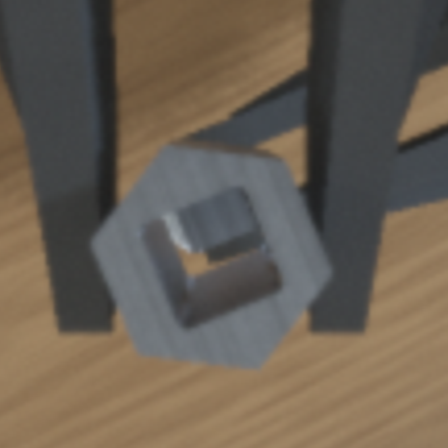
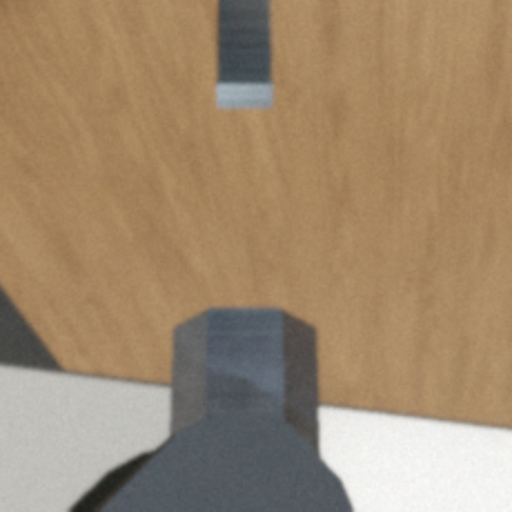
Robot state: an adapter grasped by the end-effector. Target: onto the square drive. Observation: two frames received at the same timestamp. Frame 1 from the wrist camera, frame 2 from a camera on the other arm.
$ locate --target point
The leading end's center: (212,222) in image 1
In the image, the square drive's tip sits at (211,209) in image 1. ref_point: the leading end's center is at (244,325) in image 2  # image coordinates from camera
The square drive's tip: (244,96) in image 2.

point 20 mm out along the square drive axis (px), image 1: (211,219)
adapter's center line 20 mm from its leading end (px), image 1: (212,236)
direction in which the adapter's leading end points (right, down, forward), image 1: [0.01, -0.07, 1.00]
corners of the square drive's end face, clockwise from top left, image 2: (216,83), (273,83), (272,108), (217,108)
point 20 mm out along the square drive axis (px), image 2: (244,276)
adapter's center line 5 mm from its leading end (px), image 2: (244,378)
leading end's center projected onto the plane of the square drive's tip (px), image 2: (244,95)
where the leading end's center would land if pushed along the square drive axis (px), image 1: (212,208)
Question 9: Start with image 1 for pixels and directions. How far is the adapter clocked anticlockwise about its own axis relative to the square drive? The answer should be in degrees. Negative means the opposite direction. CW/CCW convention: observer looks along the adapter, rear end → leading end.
0
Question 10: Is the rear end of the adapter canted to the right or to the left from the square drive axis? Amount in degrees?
0°
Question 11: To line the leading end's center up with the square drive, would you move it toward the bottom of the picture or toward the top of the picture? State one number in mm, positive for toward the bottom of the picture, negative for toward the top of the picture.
0
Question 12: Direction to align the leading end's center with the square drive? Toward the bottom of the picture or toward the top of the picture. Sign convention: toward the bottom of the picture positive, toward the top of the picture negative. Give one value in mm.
0
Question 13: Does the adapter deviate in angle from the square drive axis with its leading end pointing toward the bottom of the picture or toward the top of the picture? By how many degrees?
0°
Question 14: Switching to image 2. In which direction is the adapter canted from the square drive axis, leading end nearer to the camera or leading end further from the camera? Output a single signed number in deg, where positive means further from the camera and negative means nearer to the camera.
0
